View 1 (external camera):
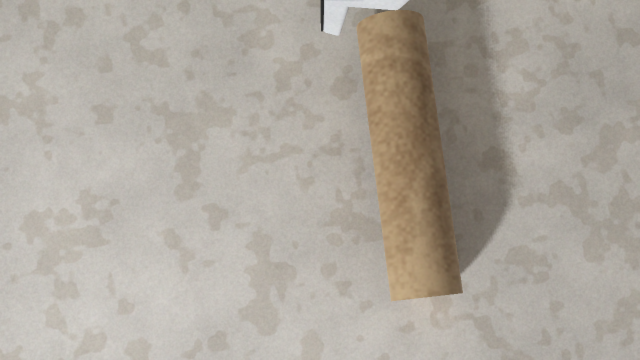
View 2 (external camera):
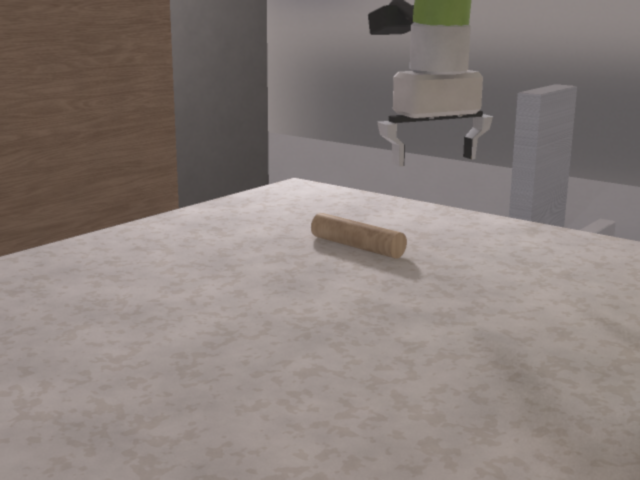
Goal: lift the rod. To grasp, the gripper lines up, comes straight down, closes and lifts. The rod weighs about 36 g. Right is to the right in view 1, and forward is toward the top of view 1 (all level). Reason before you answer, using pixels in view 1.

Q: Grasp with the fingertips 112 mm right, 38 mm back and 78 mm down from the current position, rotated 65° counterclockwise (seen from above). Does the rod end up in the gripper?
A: Open fingertips: (448, 235) and (575, 79)
Their height above the table: 10 mm
Way in: a finger hits the rod at (432, 230).
Answer: No
